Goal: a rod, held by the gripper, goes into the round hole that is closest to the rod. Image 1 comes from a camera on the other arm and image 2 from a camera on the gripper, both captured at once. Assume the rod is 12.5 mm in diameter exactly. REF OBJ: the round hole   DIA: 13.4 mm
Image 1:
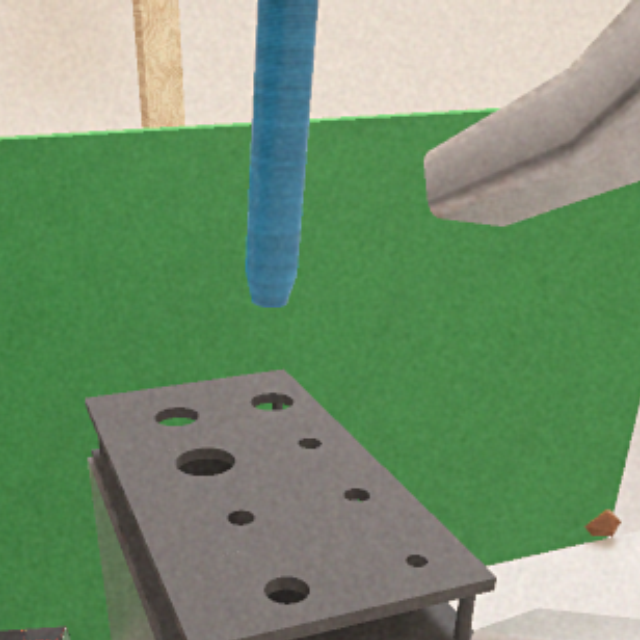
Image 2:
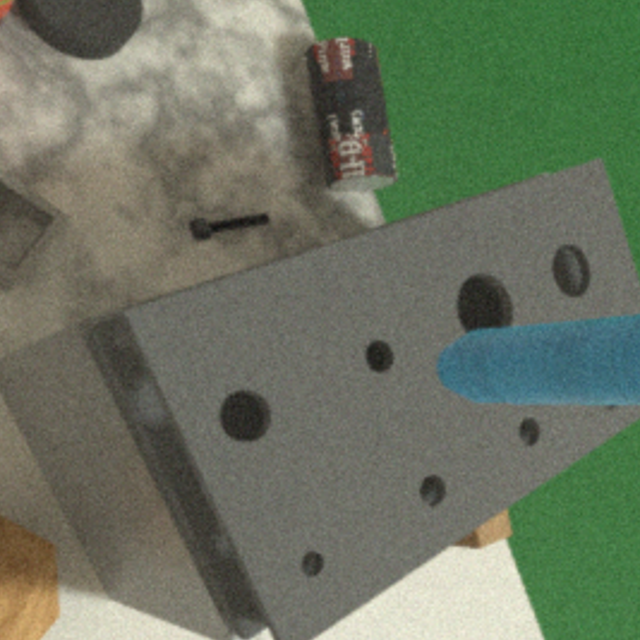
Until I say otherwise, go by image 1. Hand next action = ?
Tilt the rod's tail end 3.8° left and 3.1° to the far side, pivoting on its leading end. Shift the rod 5 mm right and 3 mm to the near side. Then guide it straight in.
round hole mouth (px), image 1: (286, 590)
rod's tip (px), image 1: (269, 301)
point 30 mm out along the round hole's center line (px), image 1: (287, 502)
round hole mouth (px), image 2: (245, 416)
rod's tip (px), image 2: (457, 367)
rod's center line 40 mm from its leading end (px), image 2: (614, 361)
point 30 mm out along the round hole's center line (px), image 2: (300, 410)
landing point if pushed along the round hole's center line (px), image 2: (254, 397)
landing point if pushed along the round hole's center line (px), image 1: (270, 584)
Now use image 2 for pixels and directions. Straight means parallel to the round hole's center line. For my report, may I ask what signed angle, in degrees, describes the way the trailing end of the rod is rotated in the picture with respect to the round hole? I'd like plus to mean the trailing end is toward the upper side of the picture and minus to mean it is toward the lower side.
-3.5°
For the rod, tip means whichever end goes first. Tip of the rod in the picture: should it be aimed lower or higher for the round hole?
lower
